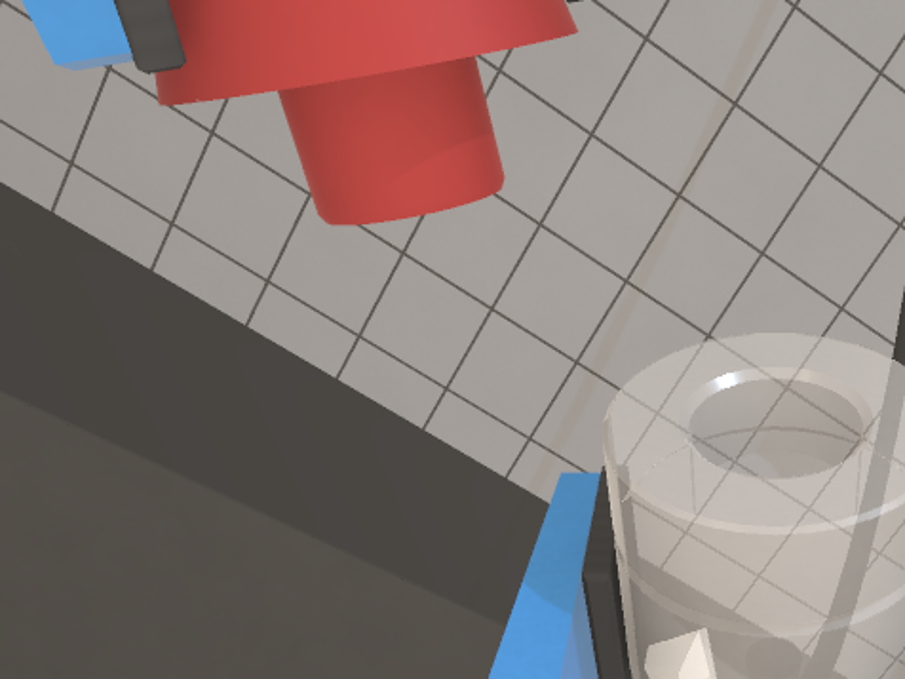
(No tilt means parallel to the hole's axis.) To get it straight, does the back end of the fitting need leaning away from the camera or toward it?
Toward the camera
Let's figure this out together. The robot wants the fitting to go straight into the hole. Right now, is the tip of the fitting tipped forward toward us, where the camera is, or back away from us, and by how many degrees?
Forward toward us, 14.1 degrees.
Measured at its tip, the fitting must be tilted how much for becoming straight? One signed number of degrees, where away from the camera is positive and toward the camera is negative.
+14.1°
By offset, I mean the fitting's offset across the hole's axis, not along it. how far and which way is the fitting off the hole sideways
23.8 mm left
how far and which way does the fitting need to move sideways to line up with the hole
23.8 mm right
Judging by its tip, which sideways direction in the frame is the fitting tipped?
Right
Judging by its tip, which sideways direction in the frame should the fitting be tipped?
Left
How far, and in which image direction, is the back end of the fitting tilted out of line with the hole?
5.8° to the left
